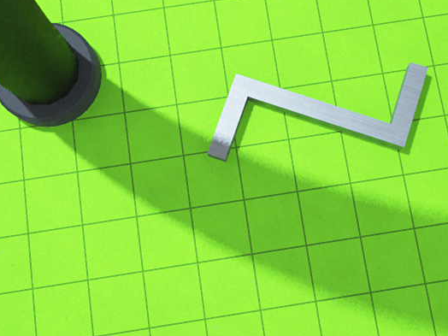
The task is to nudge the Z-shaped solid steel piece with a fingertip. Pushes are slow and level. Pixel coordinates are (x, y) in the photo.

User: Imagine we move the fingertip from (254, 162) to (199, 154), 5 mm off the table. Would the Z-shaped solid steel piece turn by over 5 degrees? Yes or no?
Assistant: Yes
